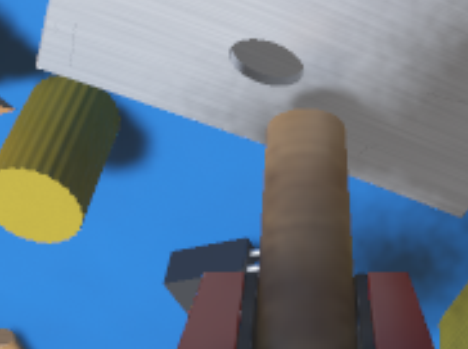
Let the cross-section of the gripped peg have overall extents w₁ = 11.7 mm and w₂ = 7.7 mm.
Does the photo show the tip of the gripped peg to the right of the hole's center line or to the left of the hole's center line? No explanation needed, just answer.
Right
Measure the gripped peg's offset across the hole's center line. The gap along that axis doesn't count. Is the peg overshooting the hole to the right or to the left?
right
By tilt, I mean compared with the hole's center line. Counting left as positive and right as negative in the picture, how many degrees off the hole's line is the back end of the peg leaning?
-5°
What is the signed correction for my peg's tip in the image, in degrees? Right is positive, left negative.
5°
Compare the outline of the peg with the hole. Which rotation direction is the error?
Counterclockwise
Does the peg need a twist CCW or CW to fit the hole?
It needs a 23° twist CW.
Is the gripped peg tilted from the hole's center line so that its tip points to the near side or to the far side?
Far side
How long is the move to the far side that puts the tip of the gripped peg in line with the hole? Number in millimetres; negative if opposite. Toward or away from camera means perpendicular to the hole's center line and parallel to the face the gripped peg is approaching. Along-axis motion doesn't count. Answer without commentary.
-4.9
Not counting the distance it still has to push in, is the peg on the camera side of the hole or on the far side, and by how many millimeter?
On the far side, 4.9 mm.
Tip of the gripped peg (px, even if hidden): (306, 127)
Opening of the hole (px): (266, 63)
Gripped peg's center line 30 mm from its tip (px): (306, 283)
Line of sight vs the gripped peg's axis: 39 degrees
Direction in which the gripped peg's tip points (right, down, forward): [0.00, -0.76, 0.65]
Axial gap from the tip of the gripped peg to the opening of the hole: 7.8 mm
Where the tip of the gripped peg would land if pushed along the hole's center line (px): (310, 95)
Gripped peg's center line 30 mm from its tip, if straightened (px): (285, 287)
